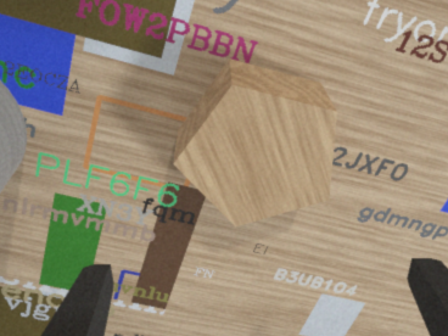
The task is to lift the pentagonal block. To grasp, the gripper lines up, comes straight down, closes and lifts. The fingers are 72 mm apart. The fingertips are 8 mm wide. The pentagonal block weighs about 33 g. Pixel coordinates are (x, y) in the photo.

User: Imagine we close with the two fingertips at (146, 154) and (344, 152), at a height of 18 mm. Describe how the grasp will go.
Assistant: It's held firmly, and lifts cleanly.
